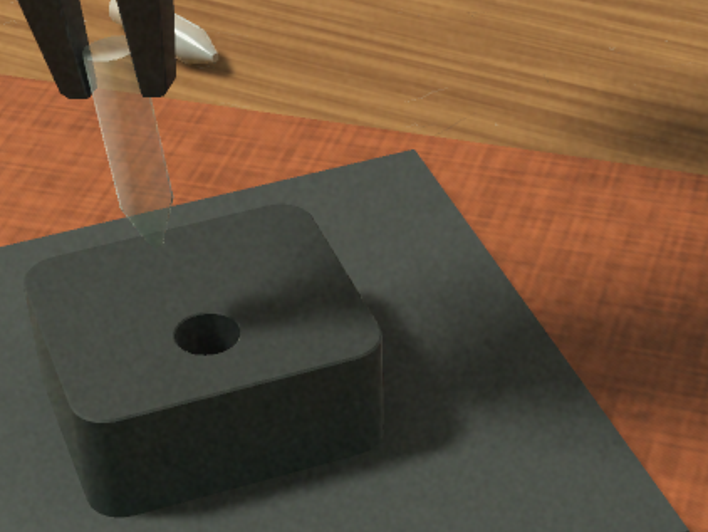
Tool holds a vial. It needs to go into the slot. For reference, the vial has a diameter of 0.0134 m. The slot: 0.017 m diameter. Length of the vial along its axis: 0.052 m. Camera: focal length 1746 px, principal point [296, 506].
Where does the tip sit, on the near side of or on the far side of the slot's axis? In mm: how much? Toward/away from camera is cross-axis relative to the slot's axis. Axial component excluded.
7 mm to the far side
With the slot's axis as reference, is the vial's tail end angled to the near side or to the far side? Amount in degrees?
6° to the far side
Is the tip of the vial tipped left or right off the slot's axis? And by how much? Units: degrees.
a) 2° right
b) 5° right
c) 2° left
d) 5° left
b
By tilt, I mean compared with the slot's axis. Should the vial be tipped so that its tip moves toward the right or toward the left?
Its tip should move toward the left.
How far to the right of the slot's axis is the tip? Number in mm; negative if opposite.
-10
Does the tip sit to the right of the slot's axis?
no
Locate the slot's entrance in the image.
[207, 333]
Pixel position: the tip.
[156, 243]
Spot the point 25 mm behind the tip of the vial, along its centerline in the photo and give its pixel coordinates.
[135, 154]
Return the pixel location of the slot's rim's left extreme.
[174, 336]
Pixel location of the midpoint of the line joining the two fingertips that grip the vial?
[119, 91]
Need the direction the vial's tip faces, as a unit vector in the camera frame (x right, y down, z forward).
[0.15, 0.77, 0.62]
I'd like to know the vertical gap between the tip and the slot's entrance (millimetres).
25
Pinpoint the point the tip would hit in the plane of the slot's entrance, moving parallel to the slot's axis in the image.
[166, 320]
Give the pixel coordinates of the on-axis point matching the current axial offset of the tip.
[199, 255]
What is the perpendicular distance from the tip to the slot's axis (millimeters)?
12
